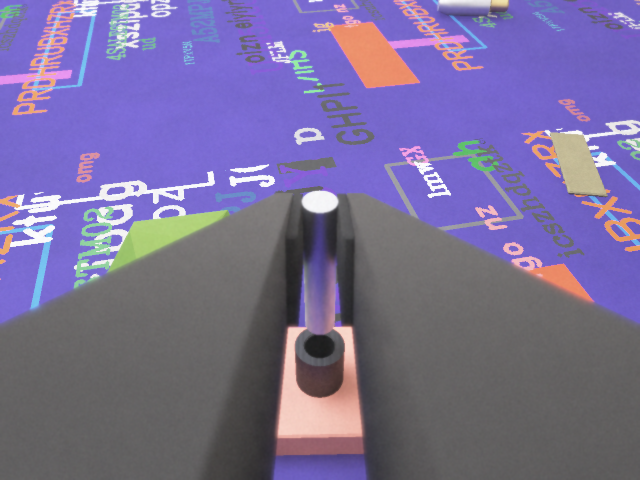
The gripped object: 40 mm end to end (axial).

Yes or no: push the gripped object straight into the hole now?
Yes. It's lined up and straight, so push it straight in.
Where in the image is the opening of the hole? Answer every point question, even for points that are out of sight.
(319, 345)
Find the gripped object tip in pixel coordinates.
(319, 323)
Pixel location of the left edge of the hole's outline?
(304, 345)
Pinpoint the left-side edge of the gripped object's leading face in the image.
(305, 323)
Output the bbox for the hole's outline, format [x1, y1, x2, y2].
[305, 333, 334, 357]
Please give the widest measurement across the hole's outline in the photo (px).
30 px
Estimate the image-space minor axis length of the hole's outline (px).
24 px
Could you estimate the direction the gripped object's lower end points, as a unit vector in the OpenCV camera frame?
[0.00, 0.75, 0.66]
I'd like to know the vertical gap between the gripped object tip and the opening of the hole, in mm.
9.3 mm
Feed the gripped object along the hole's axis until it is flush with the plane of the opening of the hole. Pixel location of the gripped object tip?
(319, 345)
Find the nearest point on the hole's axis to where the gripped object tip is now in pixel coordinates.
(319, 323)
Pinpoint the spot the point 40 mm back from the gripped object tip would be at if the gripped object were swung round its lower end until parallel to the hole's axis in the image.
(320, 201)
